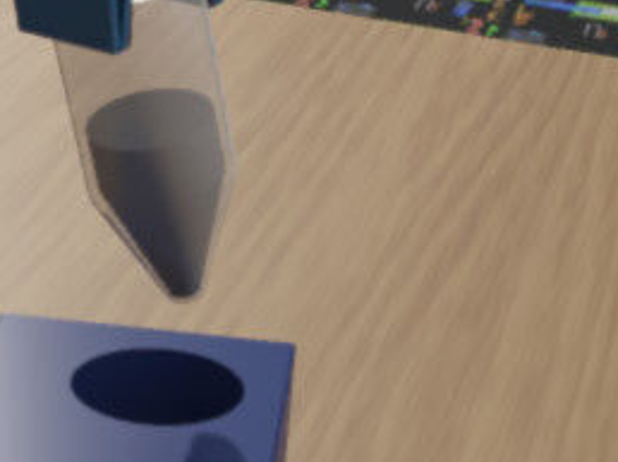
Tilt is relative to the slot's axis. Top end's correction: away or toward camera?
away
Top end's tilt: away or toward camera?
toward
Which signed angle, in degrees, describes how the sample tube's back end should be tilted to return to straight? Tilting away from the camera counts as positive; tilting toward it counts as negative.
+7.6°
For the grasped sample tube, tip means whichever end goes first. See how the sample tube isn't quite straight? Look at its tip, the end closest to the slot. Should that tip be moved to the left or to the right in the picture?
Left
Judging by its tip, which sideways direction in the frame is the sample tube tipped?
Right
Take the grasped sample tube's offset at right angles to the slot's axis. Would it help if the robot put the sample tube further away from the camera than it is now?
No
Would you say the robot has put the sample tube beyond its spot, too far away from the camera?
Yes
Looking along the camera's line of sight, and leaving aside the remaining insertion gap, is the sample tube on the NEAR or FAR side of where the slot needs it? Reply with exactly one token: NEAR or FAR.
FAR
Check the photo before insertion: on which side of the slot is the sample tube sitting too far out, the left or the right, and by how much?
The right, 3.3 mm
